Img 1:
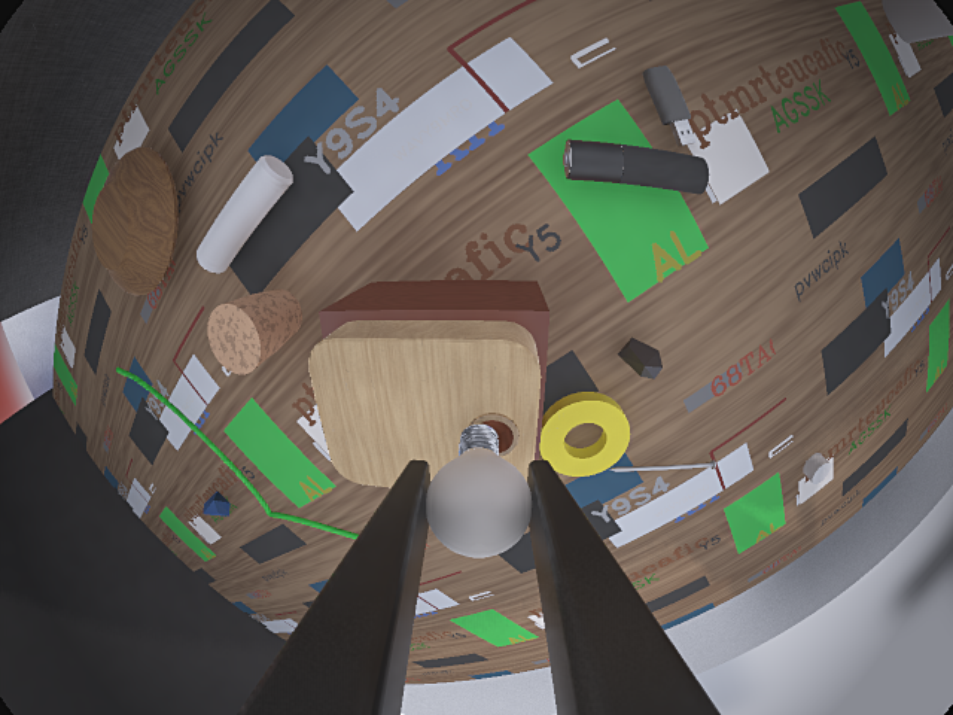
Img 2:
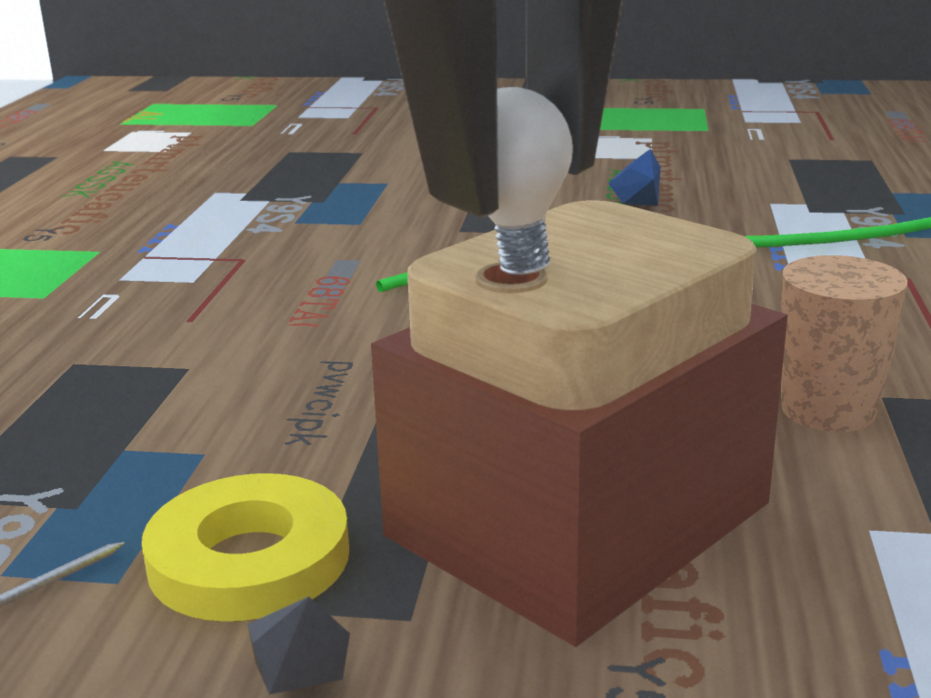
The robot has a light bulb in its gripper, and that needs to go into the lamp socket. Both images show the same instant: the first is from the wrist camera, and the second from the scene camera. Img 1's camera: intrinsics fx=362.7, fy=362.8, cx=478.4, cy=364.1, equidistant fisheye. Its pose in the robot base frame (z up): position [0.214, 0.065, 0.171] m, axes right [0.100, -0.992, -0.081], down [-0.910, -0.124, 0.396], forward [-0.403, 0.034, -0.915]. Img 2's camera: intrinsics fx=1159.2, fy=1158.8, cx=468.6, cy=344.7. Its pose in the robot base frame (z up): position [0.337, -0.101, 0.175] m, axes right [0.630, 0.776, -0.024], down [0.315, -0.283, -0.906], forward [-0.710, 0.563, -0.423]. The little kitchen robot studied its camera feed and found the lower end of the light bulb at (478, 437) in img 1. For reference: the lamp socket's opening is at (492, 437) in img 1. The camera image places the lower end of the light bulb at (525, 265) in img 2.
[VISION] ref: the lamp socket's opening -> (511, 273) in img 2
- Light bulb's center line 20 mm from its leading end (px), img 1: (478, 483)
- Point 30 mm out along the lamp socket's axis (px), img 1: (486, 505)
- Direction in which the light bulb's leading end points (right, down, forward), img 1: [0.00, -0.47, 0.88]
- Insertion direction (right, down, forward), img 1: [0.08, -0.40, 0.91]
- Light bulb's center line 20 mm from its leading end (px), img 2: (514, 183)
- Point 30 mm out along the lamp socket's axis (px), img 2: (510, 145)
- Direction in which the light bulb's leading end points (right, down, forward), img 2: [0.14, 0.90, 0.42]
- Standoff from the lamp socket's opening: 0.8 mm
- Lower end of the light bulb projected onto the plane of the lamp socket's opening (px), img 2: (525, 268)
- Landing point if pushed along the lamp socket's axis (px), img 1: (479, 436)

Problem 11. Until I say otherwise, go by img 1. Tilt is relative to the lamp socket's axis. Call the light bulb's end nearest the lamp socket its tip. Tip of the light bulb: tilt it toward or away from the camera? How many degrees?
Away, 4°

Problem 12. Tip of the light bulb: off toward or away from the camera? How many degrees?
Toward, 4°

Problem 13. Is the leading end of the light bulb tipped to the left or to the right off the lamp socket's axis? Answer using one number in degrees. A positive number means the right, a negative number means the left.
-5

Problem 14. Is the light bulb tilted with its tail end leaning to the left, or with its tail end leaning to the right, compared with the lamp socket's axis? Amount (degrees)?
5° right

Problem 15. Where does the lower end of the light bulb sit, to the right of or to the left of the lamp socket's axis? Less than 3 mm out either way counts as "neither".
Left

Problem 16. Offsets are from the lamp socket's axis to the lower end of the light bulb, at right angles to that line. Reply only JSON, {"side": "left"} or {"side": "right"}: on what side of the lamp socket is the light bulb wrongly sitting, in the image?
{"side": "left"}
